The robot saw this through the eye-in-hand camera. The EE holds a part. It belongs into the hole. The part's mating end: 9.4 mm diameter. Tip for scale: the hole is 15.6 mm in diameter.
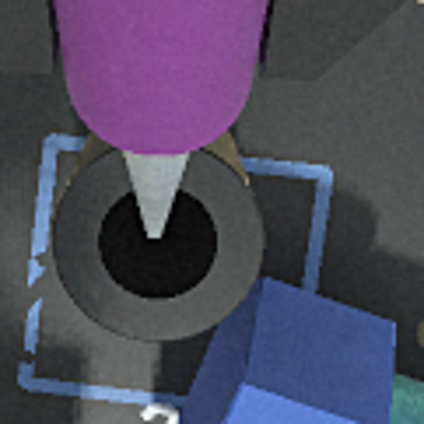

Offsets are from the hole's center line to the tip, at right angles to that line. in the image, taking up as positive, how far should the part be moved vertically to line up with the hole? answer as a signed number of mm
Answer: -3 mm

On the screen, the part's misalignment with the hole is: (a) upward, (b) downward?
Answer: (a) upward

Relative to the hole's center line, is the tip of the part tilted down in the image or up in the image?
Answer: Down

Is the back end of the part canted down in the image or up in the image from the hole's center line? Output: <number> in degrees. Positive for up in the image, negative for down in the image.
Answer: 29
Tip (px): (154, 231)
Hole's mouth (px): (157, 242)
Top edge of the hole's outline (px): (158, 184)
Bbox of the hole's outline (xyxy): [98, 184, 217, 299]
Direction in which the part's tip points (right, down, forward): [0.00, 0.49, 0.87]

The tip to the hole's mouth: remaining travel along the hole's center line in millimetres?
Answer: Hard to tell from nearly end-on: about 0 to 10 mm. A side view would help.
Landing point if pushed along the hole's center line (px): (154, 218)
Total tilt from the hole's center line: 29 degrees
